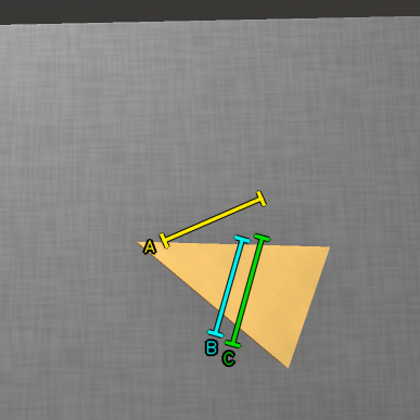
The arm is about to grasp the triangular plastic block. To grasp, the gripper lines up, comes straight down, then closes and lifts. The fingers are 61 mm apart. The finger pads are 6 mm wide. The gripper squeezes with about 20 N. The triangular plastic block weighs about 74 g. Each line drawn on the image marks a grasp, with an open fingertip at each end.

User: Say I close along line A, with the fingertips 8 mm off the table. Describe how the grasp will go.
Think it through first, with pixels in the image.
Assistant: Open fingertips: (164, 240) and (261, 198)
Way in: a finger hits the triangular plastic block at (160, 242).
Answer: A finger hits the triangular plastic block on the way in.
